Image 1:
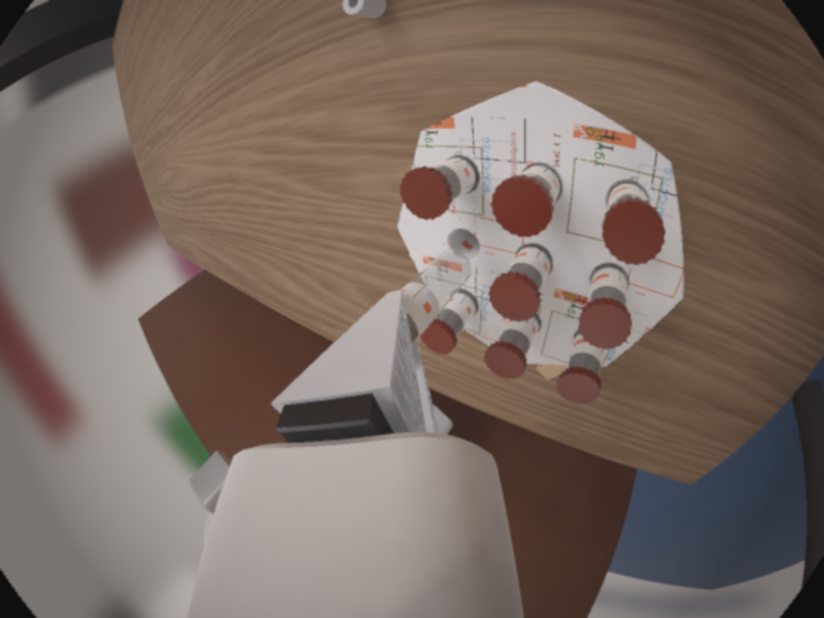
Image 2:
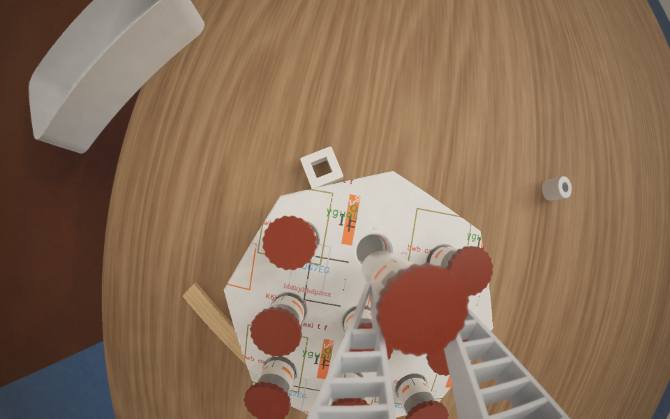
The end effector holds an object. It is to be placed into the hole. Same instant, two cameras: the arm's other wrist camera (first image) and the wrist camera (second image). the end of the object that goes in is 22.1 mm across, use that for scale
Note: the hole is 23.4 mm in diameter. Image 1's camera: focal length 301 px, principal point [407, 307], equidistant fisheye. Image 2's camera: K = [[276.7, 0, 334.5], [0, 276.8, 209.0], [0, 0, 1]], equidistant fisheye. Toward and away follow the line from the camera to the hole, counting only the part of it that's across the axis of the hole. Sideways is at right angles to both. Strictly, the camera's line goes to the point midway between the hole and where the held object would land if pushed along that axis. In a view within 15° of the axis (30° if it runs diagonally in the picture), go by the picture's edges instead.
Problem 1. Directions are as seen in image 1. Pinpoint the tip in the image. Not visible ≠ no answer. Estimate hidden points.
[455, 265]

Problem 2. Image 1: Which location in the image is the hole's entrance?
[463, 245]

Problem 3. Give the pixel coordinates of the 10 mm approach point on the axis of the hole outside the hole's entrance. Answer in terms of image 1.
[457, 251]

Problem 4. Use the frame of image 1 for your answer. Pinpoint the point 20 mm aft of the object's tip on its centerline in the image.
[439, 282]

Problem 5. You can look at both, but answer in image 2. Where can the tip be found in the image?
[380, 270]

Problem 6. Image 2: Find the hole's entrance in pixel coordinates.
[374, 251]

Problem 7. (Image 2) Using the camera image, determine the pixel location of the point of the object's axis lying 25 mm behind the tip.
[389, 278]

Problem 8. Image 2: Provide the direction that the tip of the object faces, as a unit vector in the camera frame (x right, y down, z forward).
[0.00, 0.06, 1.00]

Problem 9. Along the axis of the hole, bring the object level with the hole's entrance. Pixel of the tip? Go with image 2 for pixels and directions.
[373, 263]

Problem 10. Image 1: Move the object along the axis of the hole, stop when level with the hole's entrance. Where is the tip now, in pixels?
[474, 246]

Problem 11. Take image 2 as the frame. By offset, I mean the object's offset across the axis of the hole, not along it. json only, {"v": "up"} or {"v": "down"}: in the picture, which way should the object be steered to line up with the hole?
{"v": "up"}
